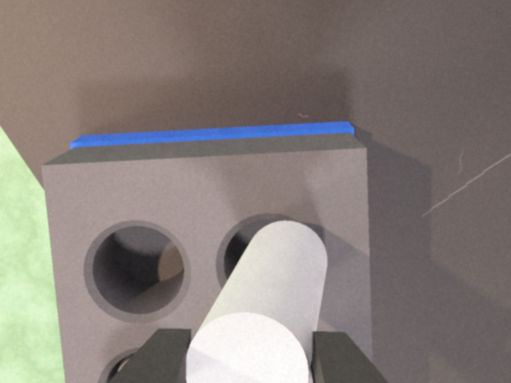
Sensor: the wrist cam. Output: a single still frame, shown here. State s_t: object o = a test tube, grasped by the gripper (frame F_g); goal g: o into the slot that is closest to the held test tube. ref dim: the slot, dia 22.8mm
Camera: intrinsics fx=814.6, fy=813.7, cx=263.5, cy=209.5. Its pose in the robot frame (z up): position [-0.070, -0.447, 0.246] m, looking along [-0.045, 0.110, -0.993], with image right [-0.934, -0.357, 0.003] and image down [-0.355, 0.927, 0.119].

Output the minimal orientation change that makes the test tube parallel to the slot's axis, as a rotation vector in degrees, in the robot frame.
[2, -7, 1]

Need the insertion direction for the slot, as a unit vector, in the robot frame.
[0.03, -0.07, -1.00]

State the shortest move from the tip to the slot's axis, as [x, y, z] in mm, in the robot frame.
[2.4, 5.0, -0.3]

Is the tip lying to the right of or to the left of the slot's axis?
right

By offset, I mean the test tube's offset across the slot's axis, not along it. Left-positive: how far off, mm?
-4.0 mm

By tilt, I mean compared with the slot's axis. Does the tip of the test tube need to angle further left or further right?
Further left

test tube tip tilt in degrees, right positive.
7

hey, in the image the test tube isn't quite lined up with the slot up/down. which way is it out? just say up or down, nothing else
up

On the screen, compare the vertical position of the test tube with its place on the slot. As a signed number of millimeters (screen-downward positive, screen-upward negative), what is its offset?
-3.8 mm

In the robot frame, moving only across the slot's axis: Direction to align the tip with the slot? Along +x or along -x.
+x
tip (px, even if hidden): (287, 259)
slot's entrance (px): (269, 265)
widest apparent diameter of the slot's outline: 92 px
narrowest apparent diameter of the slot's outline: 88 px
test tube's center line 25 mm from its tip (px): (276, 289)
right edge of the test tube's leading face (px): (323, 260)
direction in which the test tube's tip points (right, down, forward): [0.12, -0.19, 0.97]
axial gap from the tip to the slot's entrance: 0.0083 m
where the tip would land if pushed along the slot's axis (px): (285, 250)
